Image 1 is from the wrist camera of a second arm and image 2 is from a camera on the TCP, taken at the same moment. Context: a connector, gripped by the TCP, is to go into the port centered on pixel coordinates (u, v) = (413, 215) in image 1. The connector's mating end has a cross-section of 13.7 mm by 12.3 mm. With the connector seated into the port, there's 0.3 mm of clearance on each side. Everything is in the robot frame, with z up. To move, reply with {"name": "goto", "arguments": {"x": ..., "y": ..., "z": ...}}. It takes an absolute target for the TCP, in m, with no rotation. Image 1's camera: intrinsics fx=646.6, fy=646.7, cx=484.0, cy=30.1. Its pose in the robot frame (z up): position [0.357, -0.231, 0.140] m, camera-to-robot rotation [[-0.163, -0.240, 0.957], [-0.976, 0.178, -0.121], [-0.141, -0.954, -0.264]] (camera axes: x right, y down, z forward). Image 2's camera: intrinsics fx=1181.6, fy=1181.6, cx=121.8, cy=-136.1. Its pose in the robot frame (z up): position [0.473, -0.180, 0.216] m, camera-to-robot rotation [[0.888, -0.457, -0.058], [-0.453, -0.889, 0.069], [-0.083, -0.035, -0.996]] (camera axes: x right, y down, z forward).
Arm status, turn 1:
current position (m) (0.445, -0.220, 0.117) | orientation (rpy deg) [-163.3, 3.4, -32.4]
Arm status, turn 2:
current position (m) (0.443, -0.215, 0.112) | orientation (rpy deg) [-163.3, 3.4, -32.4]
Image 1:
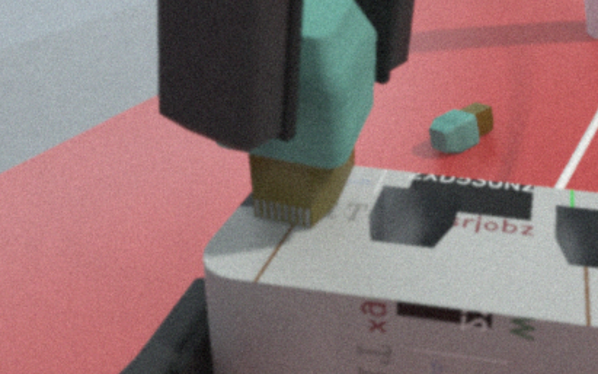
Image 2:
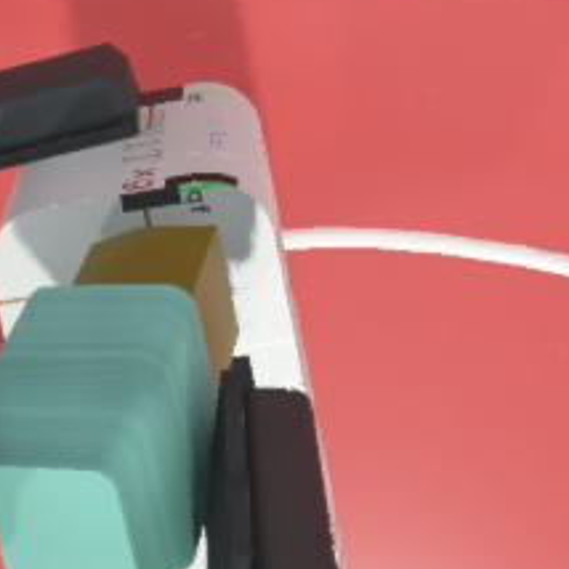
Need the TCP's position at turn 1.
(0.445, -0.220, 0.117)

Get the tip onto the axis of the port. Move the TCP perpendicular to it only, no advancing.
{"name": "goto", "arguments": {"x": 0.438, "y": -0.231, "z": 0.109}}

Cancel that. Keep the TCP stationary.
{"name": "goto", "arguments": {"x": 0.443, "y": -0.215, "z": 0.112}}
